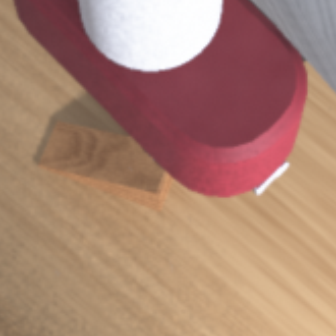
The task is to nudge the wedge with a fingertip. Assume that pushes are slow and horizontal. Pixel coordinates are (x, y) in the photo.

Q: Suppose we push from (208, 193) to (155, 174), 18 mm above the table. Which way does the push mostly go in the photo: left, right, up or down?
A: left

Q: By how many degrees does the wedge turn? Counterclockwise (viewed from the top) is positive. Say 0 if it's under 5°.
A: 0
